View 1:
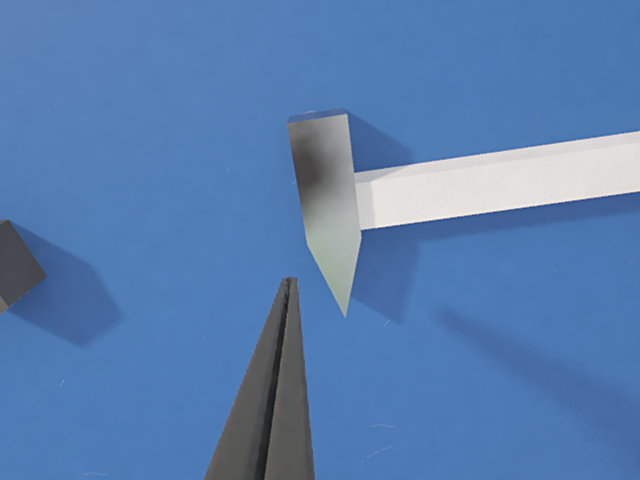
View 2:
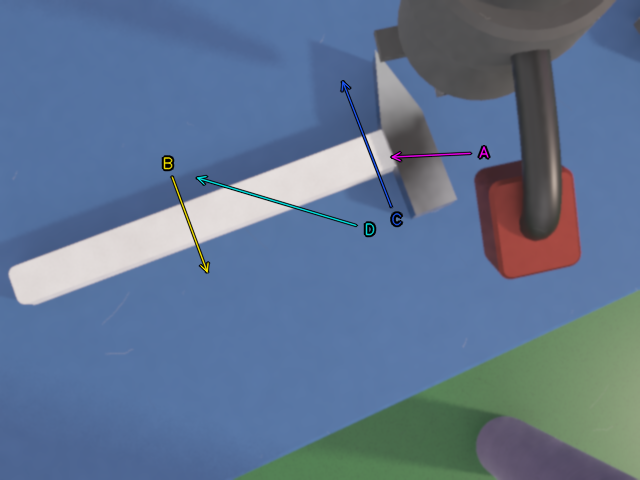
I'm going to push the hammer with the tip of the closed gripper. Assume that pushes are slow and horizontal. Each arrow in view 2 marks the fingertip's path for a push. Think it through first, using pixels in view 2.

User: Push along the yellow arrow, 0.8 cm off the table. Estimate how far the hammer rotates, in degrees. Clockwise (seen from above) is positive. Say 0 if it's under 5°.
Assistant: Center of mass: (381, 157)
Path: (172, 176) to (207, 271)
Looking along the push, its line passes 12.5 cm right of the center of mass.
Pushing on the right turns it counterclockwise.
Answer: -20
